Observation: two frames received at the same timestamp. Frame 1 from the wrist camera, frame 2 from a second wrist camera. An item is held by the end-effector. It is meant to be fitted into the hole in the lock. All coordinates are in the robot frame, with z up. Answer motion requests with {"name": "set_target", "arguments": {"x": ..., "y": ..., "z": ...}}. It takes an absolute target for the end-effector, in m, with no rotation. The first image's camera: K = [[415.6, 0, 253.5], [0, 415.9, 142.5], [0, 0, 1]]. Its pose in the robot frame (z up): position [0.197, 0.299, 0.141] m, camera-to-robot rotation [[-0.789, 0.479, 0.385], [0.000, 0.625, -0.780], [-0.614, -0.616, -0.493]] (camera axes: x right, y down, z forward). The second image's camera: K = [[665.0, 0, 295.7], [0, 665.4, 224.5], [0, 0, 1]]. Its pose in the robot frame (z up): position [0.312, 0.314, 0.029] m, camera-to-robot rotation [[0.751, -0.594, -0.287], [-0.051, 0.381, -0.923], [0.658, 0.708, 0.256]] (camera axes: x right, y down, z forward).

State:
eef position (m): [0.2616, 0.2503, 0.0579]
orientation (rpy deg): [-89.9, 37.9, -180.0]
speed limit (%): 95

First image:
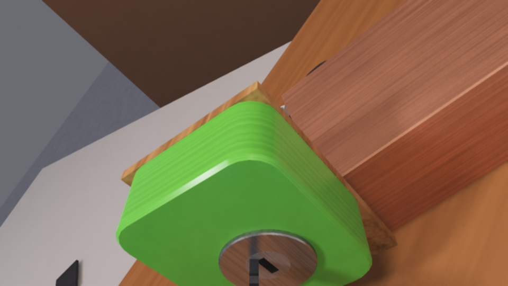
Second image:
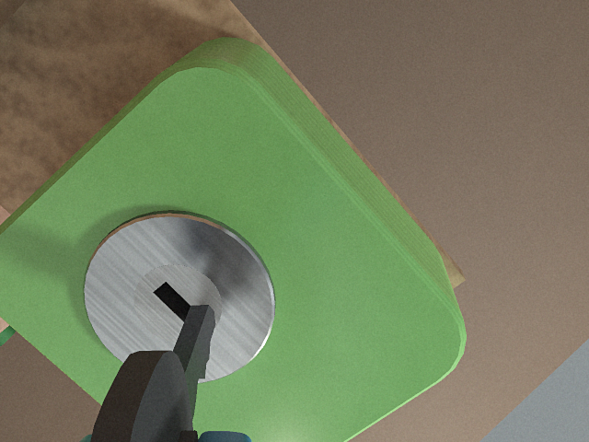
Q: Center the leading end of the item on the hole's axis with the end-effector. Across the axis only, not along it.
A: {"name": "set_target", "arguments": {"x": 0.2597, "y": 0.2503, "z": 0.0534}}
